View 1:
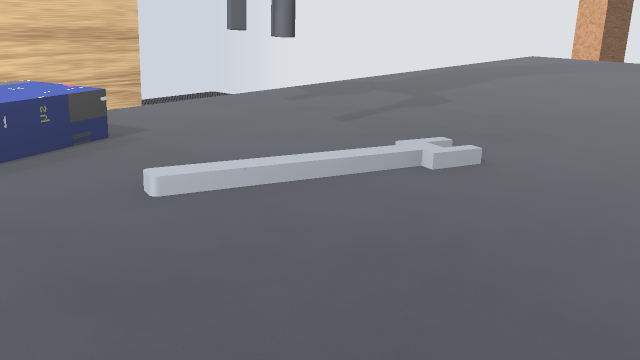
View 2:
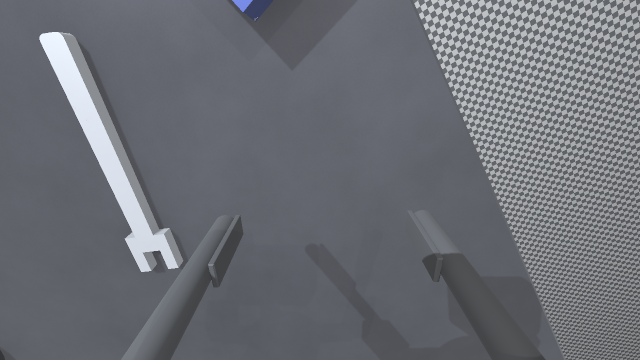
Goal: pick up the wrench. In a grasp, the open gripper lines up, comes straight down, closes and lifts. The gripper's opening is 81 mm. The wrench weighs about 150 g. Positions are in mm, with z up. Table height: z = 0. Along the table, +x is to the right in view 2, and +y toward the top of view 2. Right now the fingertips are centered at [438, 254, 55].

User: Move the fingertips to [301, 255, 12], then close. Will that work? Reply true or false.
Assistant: false

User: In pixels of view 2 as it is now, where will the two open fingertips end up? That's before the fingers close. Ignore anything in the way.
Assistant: [47, 186] and [172, 183]
